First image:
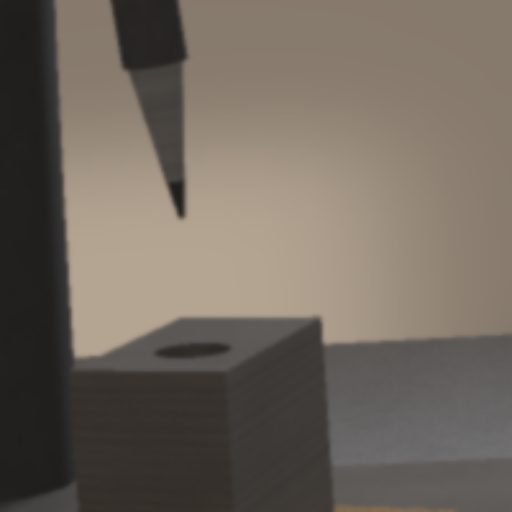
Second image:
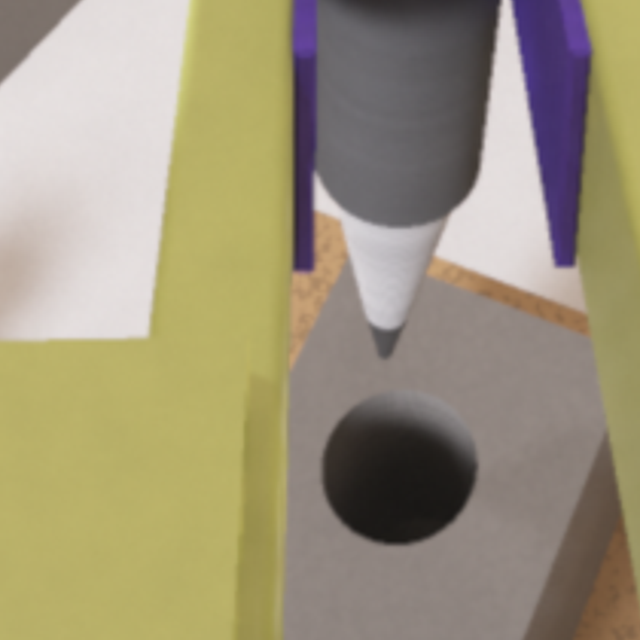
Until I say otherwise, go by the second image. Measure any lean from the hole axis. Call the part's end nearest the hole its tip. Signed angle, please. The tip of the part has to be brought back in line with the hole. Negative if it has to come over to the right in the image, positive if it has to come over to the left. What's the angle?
-7°
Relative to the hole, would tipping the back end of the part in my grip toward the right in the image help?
No
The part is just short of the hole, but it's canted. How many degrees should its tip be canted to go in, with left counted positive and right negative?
-7°
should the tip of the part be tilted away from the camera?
yes
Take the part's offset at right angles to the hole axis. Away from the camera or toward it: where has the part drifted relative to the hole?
Away from it
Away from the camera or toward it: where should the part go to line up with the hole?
Toward it
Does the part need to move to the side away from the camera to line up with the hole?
No
